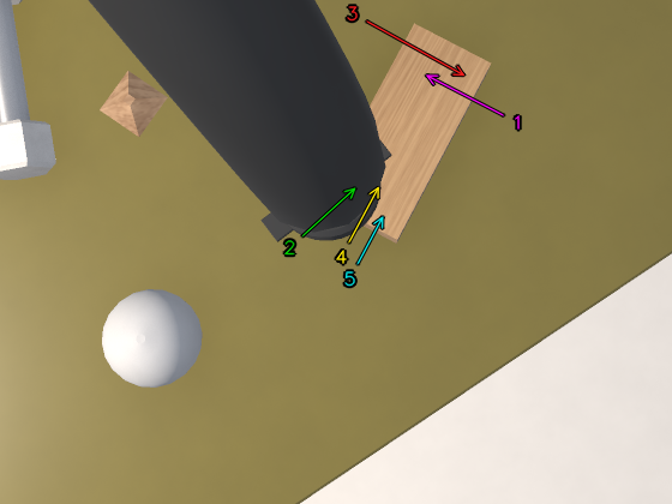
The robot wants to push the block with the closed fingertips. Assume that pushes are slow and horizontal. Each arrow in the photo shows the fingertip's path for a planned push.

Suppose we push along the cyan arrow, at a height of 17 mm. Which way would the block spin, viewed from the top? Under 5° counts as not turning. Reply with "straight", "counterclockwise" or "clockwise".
straight
